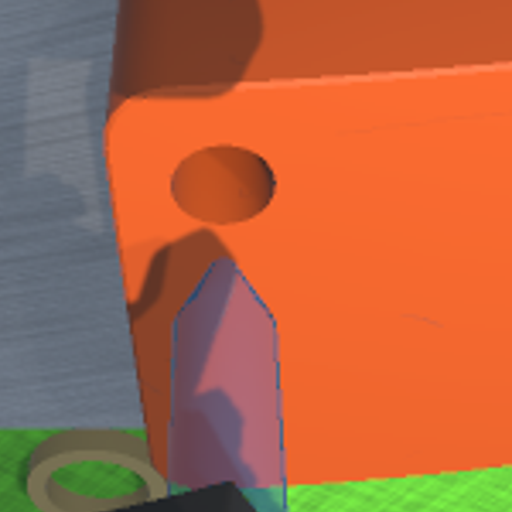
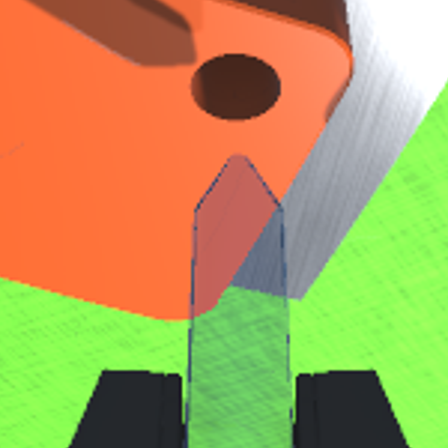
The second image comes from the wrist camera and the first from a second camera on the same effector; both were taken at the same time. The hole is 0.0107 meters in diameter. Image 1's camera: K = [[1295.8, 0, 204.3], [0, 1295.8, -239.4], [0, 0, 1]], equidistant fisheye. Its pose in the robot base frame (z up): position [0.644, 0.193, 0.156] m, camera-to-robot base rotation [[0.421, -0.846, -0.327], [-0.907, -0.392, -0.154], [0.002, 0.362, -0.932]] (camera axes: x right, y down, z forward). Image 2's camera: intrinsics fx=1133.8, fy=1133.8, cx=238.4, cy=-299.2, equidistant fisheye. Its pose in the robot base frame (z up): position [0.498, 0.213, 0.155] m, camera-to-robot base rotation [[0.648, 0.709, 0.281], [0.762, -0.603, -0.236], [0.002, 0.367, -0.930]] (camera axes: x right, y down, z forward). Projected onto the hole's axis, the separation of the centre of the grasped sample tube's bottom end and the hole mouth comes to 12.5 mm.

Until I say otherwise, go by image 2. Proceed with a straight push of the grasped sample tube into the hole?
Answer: Yes. It's lined up and straight, so slide it straight in.
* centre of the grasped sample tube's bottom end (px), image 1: (223, 266)
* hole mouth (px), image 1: (223, 185)
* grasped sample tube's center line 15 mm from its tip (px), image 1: (225, 384)
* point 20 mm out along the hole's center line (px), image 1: (226, 325)
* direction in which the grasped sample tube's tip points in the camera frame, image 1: [0.00, -0.36, 0.93]
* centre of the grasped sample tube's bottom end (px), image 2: (238, 161)
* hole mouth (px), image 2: (235, 88)
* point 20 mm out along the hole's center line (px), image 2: (235, 211)
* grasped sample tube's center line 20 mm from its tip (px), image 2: (238, 302)
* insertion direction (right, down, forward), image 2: [0.00, -0.37, 0.93]
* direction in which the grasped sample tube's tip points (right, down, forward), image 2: [0.00, -0.36, 0.93]
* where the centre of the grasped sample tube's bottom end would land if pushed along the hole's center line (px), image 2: (238, 88)
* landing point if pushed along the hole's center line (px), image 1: (221, 183)
